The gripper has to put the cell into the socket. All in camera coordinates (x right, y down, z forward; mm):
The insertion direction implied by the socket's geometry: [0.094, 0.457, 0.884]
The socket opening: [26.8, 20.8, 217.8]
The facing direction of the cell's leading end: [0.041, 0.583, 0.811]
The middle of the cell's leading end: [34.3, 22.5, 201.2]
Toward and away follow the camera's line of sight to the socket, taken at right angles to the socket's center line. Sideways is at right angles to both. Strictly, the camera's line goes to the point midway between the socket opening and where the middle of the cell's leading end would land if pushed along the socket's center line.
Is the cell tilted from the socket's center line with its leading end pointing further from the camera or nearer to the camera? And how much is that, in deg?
9° nearer
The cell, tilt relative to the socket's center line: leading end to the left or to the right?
Left
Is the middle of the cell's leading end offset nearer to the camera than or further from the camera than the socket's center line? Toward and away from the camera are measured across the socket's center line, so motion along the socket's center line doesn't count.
Nearer
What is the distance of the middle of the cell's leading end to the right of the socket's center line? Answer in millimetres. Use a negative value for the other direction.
10.1
